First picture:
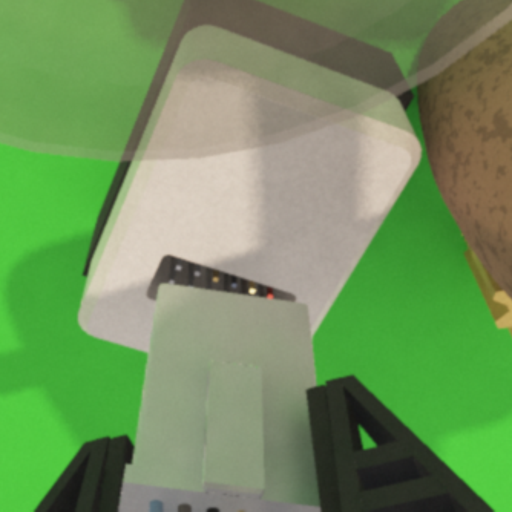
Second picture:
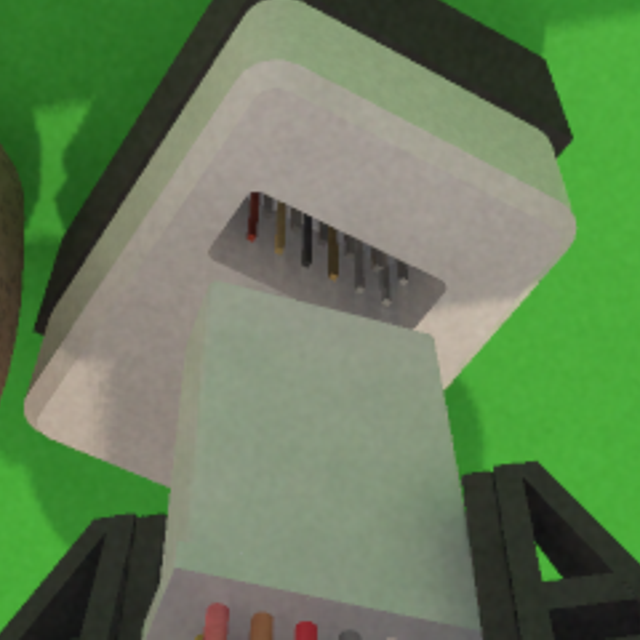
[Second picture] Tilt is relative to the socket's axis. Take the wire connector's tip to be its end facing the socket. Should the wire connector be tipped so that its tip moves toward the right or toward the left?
Its tip should move toward the right.
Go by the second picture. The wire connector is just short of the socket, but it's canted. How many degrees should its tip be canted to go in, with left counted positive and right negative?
-1.8°
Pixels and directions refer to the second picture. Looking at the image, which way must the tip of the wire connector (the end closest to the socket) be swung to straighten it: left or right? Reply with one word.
right
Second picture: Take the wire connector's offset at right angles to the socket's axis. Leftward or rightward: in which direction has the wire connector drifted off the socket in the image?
Leftward
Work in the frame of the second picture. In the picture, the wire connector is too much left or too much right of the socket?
Too much left
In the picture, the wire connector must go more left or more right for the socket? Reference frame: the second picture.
More right
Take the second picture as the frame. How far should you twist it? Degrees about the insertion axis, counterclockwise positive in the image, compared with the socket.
-12.5
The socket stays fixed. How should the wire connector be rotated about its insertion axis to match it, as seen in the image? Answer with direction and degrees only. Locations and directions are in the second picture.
clockwise 12.5 degrees
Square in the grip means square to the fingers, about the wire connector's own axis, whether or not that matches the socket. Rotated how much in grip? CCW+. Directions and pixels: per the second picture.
-29.3°
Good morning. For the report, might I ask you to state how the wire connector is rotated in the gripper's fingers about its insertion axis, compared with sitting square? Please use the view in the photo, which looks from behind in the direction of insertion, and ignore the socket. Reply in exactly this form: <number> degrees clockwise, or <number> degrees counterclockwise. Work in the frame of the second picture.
29.3 degrees clockwise
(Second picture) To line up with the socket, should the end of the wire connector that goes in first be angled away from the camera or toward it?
toward
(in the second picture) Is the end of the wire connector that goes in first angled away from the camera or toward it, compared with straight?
away
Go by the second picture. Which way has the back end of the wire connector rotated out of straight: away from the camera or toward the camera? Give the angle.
Toward the camera, 2.1°
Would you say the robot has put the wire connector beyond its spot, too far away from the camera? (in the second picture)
Yes
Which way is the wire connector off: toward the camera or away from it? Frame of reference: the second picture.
Away from the camera, 2.5 mm.
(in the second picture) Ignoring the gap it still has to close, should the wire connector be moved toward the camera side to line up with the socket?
Yes
